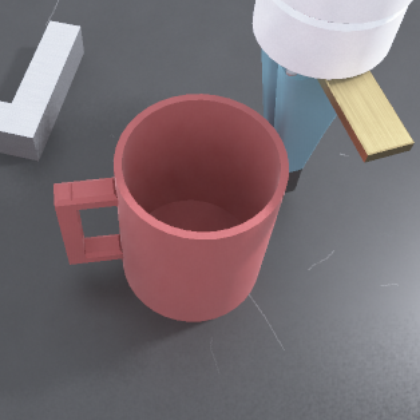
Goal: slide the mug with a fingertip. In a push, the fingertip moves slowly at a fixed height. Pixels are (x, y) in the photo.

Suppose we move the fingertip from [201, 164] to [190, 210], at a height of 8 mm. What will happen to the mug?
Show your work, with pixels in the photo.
In the photo, it goes mostly down.
The center of mass is at [182, 222]. Projected to the push's height, it's at [180, 251].
The push's line passes through the center of mass.
Pushing down, through the center of mass, slides it with almost no turn.
Answer: It slides along with almost no turn.
